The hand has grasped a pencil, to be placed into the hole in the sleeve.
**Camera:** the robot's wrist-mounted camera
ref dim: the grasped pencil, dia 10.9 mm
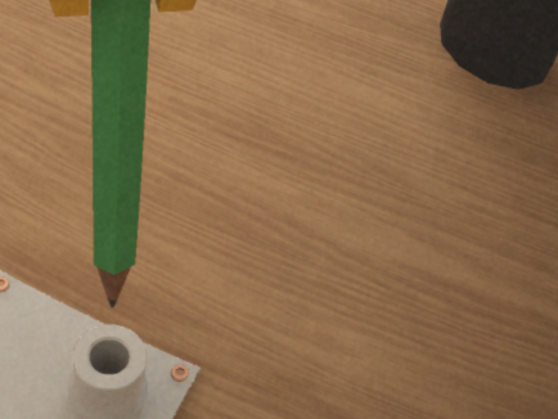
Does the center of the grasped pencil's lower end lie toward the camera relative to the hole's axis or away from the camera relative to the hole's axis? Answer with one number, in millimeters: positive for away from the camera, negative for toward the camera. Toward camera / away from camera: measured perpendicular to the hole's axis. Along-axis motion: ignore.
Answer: 0
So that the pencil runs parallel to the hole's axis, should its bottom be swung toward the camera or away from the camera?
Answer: away
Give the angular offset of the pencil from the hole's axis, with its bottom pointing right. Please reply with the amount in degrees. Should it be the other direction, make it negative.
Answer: 0.5
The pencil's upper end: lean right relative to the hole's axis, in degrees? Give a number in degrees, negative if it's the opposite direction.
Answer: -0.5
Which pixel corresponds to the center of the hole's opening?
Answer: [109, 356]
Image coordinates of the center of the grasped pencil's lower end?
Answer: [112, 306]
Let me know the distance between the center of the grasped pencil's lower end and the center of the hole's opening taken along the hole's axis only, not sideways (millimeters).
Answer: 32
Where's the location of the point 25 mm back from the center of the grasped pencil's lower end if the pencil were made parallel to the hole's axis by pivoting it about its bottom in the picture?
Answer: [114, 255]
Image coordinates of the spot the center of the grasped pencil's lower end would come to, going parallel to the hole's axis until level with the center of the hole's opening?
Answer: [109, 355]
